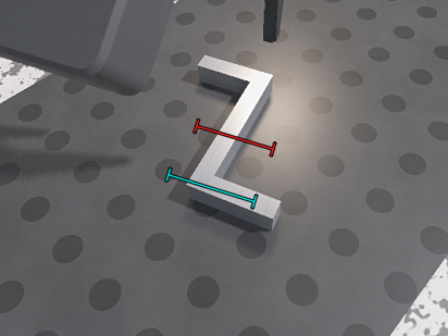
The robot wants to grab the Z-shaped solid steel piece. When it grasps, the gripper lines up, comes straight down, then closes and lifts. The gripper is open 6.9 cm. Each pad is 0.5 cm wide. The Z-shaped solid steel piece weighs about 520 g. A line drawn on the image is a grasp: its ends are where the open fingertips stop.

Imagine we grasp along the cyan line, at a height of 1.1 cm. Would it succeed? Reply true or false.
false
